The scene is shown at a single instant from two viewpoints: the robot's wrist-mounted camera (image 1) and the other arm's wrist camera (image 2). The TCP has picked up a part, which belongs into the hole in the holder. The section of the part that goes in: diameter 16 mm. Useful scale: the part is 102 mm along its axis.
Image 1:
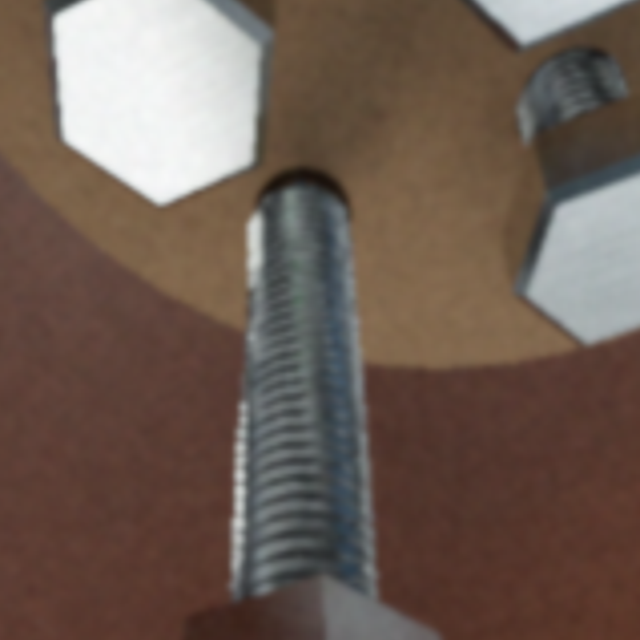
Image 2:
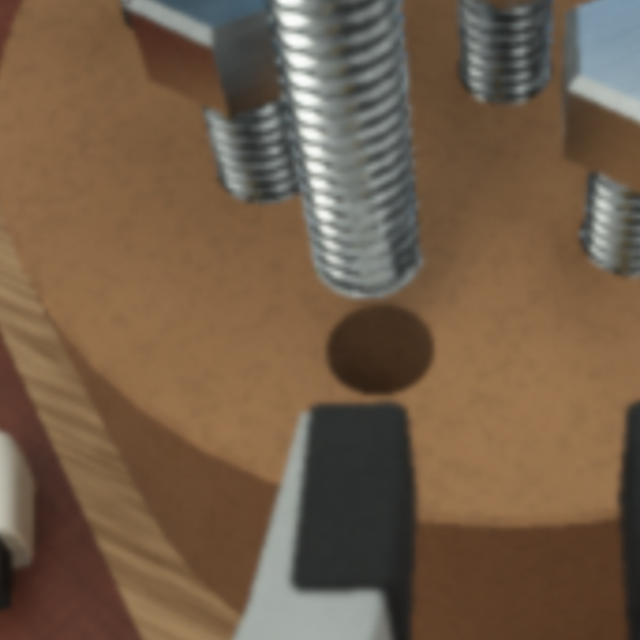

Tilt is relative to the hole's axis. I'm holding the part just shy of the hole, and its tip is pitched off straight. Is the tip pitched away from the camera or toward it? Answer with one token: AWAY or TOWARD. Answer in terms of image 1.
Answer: AWAY
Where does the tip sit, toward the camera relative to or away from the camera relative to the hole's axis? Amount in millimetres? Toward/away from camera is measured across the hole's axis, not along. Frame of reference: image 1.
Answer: 5.9 mm toward
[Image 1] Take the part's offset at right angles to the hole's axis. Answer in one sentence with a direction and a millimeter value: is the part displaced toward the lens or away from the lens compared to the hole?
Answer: It is displaced 5.9 mm toward the lens.
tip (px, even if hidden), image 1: [301, 232]
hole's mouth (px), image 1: [302, 215]
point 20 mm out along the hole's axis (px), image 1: [303, 286]
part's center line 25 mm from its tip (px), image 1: [302, 323]
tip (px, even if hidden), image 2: [367, 260]
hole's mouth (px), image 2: [380, 349]
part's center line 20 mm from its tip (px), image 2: [354, 161]
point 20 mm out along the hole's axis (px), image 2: [369, 270]
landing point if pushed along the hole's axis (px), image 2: [375, 318]
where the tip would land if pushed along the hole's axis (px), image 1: [300, 181]
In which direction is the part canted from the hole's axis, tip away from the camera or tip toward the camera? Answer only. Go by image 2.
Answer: toward
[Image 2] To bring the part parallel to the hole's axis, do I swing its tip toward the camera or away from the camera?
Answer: away
